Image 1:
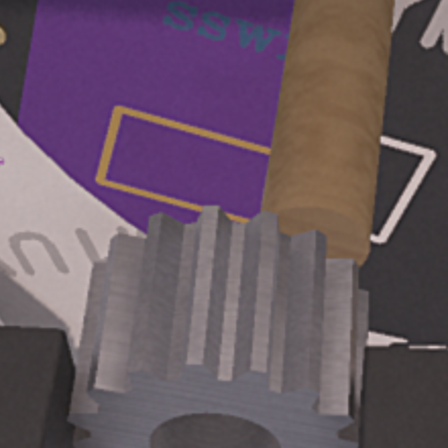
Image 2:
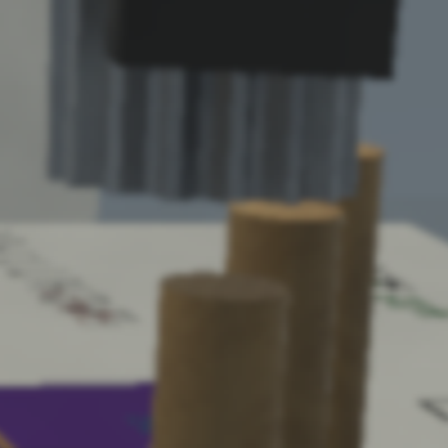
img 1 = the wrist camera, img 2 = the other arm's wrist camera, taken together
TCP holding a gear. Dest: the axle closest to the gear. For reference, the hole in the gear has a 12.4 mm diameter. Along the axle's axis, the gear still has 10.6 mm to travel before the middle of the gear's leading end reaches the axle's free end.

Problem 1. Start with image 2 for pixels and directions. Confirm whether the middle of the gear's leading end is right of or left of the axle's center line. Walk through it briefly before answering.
Leading end at x=201, y=184, axle at x=223, y=285
Gap along the axis ≈ 10.6 mm
Pushed straight on, it lands at x=195, y=301
Its miss has a component of 27.7 px left
Scale that way ≈ 10.91 px/mm
Offset = 27.7 / 10.91 = 2.5 mm
=> left
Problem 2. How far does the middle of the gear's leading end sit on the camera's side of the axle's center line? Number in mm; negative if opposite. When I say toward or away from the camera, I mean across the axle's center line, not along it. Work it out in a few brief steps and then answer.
Image 2: leading end at x=201, y=184, axle at x=223, y=285
Image 1: leading end at x=229, y=296, axle at x=312, y=243
Let g be the gap along the axis, d the offset away from image 2's camera, and s the offset to the right in image 2
s ≈ -2.5 mm
In image 2 it looks 8.8 mm out along the axis: 0.98 g + 0.2 d = 8.8
In image 1 it looks -7.6 mm across the axis (right is positive): 1.0 d - 0.07 s = -7.6
Solving: g = 10.6 mm, d = -7.8 mm
=> +7.8
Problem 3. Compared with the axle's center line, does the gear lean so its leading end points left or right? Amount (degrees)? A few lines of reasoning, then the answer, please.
Leading end at x=201, y=184
10 mm back along its center line: x=206, y=70
If it were straight, that would be at x=206, y=71
The difference has a component of 0.9 px left
At about 11.34 px/mm, that's 0.9 / 11.34 = 0.1 mm
Its tail end leans asin(0.1 / 10) = 1° that way, so its leading end points right
=> right, 1 degree
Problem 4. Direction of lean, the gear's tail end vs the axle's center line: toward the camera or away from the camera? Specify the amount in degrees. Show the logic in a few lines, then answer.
If it were straight, the gear would be seen about 80° from end-on
It's seen about 84° from end-on
Its tail end leans 84 - 80 = 4° away from the camera, so its leading end points toward the camera
=> away, 4 degrees
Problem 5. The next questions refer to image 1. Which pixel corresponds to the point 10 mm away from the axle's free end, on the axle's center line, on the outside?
x=302, y=319
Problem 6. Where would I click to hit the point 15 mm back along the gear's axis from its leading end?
x=217, y=424
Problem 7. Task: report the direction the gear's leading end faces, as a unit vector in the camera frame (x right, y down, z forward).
[0.07, -0.84, 0.53]
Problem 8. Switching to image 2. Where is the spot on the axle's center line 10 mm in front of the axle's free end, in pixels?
x=229, y=178
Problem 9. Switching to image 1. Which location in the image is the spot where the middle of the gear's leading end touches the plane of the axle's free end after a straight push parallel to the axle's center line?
x=242, y=216
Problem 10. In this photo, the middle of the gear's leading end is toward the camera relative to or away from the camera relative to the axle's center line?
toward
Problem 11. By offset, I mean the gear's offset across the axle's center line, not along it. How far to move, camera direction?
2.8 mm away from the camera.
